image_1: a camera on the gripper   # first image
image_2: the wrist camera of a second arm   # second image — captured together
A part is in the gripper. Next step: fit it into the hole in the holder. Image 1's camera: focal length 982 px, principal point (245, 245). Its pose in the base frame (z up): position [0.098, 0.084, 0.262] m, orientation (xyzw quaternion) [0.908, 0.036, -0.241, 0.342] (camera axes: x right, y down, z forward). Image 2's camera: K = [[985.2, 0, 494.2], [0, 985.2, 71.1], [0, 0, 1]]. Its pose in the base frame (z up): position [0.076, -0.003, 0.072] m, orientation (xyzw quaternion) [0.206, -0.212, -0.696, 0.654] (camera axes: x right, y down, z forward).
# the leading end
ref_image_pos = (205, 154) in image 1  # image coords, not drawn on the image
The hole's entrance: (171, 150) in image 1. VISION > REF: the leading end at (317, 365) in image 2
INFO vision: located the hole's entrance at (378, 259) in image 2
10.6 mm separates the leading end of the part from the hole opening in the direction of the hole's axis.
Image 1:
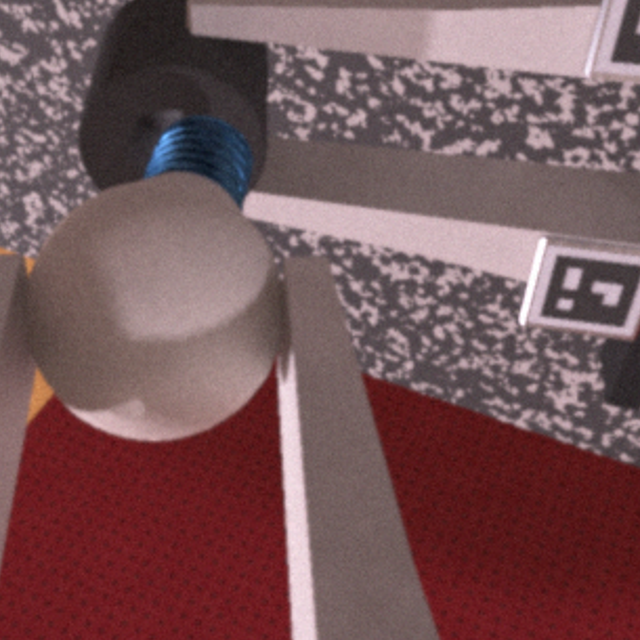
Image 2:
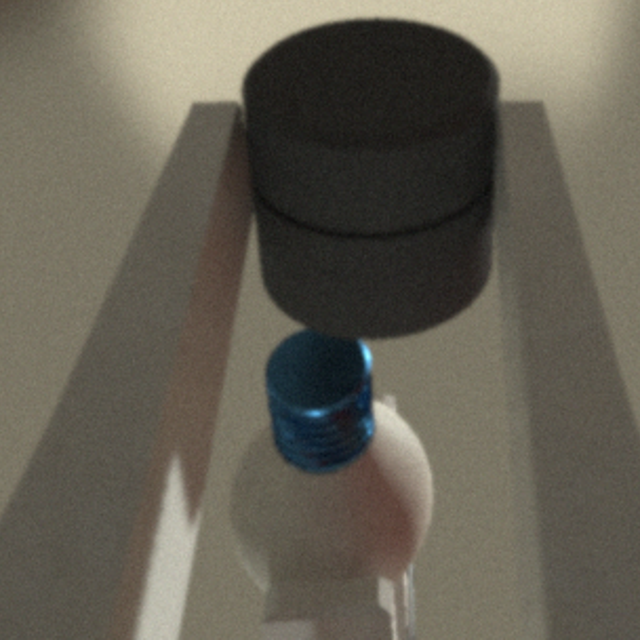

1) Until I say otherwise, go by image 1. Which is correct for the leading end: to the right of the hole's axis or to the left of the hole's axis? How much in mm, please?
right, 4.3 mm
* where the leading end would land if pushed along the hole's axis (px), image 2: (312, 292)
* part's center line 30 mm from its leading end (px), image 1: (149, 330)
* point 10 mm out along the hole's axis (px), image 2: (380, 326)
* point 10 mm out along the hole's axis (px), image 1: (165, 195)
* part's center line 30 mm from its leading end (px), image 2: (333, 510)
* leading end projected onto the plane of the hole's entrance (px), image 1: (210, 107)
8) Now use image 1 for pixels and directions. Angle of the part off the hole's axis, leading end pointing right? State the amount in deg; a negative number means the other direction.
7.2
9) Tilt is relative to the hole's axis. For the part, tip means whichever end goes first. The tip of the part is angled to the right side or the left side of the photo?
It is angled to the right side.
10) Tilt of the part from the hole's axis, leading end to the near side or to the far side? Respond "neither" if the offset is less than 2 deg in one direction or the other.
neither
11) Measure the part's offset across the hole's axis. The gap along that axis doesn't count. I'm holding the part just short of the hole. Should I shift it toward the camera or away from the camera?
I should shift it away from the camera.
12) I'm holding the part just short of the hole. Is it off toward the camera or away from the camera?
It's off toward the camera.
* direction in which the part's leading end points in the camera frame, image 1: [0.15, -0.64, 0.76]
